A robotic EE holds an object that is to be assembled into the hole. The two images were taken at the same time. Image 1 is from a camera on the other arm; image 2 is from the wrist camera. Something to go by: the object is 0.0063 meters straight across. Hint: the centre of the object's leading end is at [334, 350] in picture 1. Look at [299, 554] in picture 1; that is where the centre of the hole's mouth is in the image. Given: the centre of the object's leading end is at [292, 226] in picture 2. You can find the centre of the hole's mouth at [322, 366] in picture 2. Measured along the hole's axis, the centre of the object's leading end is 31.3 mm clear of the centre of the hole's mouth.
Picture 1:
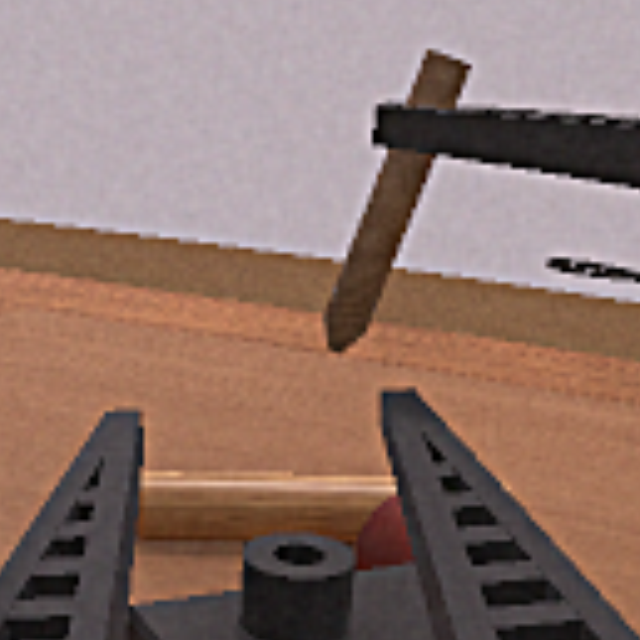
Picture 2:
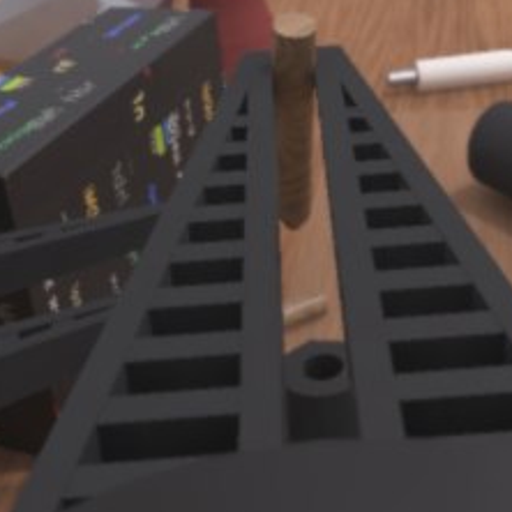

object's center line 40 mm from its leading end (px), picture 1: [443, 72]
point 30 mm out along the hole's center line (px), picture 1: [312, 353]
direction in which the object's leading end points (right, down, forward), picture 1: [-0.35, 0.90, 0.24]
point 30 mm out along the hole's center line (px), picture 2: [305, 222]
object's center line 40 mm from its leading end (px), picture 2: [294, 36]
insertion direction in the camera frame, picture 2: [0.10, 0.93, 0.37]
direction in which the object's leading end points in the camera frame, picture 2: [-0.01, 0.79, 0.61]
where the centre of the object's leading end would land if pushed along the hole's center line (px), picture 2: [311, 379]
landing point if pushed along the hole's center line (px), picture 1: [319, 563]
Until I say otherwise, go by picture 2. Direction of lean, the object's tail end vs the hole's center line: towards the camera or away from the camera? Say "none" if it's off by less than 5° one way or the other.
towards
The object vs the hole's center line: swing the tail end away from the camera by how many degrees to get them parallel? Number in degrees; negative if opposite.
17
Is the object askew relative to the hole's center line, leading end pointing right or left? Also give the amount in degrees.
left, 5°
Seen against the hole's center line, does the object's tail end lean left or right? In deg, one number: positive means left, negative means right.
-5
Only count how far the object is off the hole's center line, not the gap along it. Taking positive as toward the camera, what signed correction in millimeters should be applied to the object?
-3 mm
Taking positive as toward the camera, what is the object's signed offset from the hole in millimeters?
+3 mm
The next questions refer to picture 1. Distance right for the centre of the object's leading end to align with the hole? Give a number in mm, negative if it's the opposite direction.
-3
